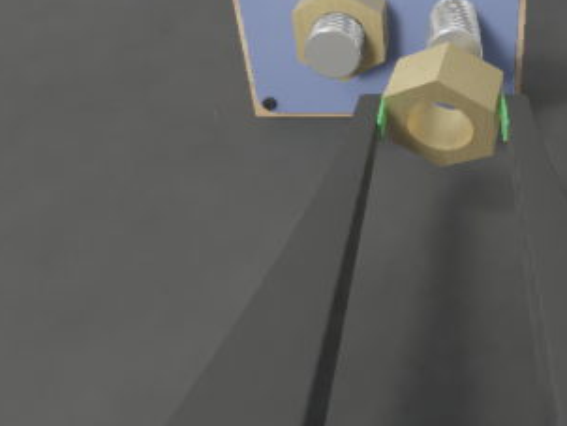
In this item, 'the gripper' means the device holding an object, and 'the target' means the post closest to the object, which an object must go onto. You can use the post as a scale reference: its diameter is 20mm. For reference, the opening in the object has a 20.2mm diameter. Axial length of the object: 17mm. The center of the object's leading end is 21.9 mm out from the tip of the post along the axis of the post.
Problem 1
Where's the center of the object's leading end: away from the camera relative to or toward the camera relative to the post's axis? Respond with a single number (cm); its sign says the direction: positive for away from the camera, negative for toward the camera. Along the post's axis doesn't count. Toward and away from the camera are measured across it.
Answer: 0.1
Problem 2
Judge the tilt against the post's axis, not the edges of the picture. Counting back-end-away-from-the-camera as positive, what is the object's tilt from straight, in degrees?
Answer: 15 degrees
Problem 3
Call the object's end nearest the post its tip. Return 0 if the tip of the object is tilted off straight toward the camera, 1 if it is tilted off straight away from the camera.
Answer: 0
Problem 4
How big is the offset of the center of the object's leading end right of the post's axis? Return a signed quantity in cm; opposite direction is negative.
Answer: -0.1
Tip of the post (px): (454, 54)
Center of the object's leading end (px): (451, 87)
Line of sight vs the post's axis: 26 degrees
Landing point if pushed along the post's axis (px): (451, 56)
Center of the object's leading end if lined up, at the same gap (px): (454, 85)
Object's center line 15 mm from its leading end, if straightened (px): (451, 112)
